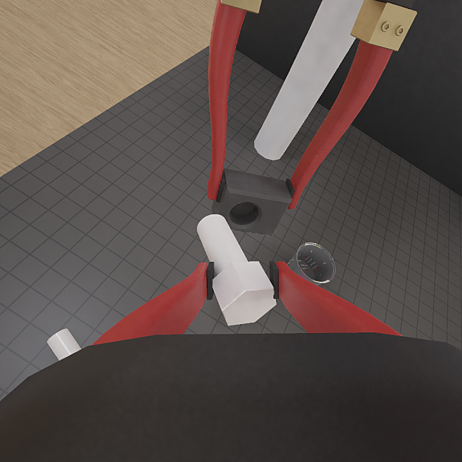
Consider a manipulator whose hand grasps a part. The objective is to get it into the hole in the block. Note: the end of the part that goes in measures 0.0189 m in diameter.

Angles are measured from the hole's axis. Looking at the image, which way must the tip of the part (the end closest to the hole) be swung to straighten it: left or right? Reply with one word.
right
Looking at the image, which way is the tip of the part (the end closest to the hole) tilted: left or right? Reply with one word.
left
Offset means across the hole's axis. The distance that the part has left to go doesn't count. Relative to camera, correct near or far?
Far
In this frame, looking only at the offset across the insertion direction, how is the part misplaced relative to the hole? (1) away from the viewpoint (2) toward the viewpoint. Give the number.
2
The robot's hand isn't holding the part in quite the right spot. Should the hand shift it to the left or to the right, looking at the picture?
It should shift it to the right.
